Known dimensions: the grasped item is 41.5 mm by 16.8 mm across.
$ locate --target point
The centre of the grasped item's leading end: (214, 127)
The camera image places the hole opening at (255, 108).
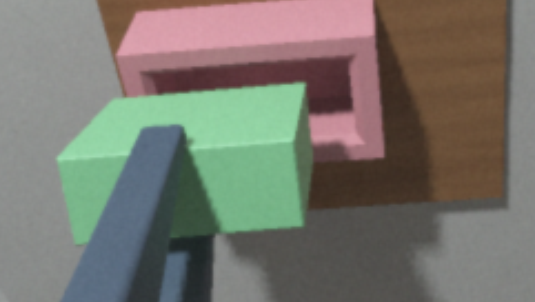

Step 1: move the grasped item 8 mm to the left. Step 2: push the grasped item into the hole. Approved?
No. That move goes the wrong way. Tilt the grasped item's back end 4° to the right and 15° further from the camera, pivoting on its leading end. Move the grasped item 8 mm to the right. Then slide it straight in.
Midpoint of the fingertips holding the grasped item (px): (181, 172)
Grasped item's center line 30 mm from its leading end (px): (189, 179)
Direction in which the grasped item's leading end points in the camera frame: [0.00, -0.32, 0.95]
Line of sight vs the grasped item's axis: 21°
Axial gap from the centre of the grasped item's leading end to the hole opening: 13 mm
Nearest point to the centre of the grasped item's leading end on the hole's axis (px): (250, 139)
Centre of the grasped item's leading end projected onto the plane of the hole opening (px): (221, 97)
